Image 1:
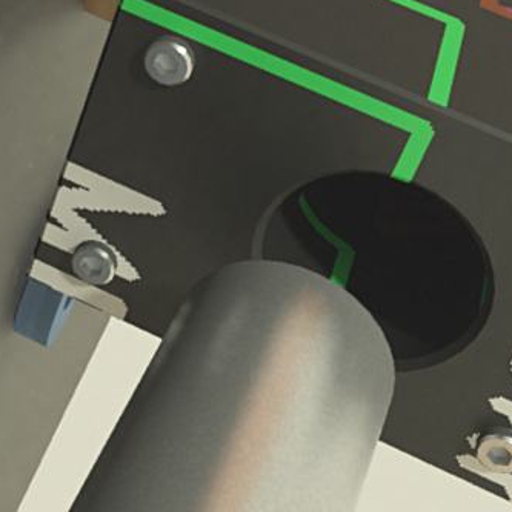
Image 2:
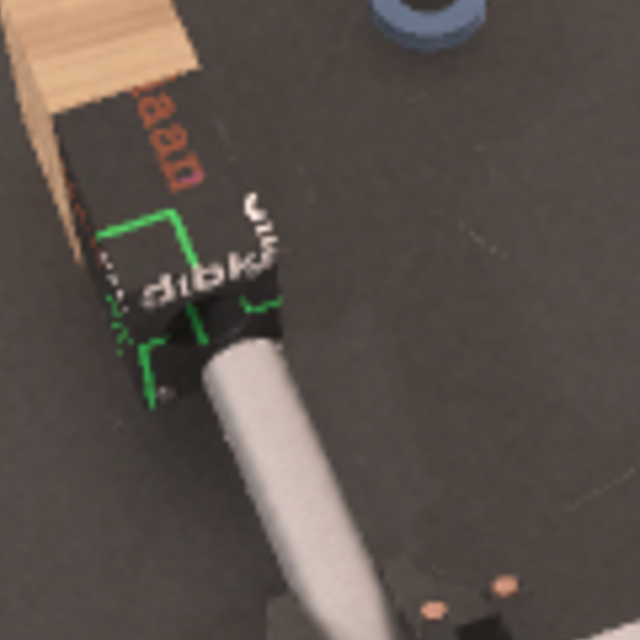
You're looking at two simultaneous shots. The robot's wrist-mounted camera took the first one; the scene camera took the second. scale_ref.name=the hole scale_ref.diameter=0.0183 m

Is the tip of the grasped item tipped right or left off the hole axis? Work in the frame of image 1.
Right
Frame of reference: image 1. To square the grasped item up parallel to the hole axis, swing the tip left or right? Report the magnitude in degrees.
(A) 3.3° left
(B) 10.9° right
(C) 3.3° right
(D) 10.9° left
A
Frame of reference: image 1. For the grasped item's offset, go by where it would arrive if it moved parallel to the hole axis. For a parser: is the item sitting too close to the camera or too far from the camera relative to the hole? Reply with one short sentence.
It is too far from the camera.
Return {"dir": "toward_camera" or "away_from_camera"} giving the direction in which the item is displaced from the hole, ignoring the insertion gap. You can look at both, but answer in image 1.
{"dir": "away_from_camera"}
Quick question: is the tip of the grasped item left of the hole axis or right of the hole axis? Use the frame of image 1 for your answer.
Left
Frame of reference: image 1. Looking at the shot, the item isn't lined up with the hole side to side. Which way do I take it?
Right
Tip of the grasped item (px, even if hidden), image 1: (288, 340)
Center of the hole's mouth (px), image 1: (369, 273)
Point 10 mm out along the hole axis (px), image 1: (349, 349)
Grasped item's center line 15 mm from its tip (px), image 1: (234, 468)
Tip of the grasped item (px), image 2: (237, 355)
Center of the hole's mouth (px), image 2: (208, 322)
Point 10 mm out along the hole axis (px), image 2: (224, 361)
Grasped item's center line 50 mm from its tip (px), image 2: (325, 561)
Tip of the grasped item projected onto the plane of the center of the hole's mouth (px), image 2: (225, 327)
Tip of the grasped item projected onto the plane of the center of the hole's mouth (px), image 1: (306, 285)
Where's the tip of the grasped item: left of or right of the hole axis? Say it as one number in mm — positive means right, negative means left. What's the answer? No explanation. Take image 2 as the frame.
3
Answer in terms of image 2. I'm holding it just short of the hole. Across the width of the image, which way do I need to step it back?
To the left.
